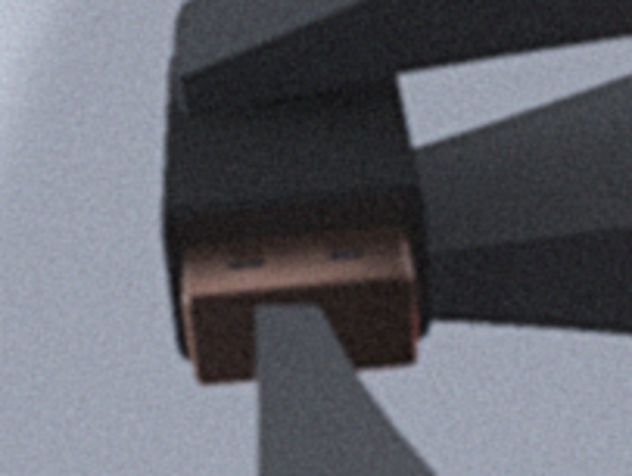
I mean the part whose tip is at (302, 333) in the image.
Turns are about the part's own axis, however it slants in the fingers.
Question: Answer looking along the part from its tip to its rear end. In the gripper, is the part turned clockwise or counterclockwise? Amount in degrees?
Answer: Clockwise, 9 degrees
